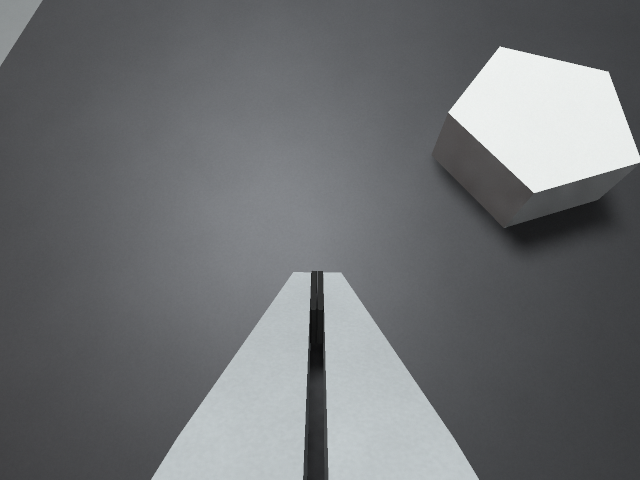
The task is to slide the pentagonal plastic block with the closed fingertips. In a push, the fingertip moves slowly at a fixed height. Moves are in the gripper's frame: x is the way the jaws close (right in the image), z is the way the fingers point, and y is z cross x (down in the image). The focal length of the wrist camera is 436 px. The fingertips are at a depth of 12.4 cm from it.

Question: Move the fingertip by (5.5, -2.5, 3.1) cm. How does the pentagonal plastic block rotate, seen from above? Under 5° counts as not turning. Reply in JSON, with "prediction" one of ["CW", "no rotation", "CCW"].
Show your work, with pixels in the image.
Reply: The push goes from (317, 286) to (488, 170).
In the image, it goes mostly right.
The center of mass is at (529, 136). Projected to the push's height, it's at (521, 148).
The push's line passes through the center of mass.
Pushing right, through the center of mass, slides it with almost no turn.
Answer: {"prediction": "no rotation"}

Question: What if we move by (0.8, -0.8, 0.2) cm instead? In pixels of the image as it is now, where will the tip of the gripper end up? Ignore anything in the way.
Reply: (347, 256)
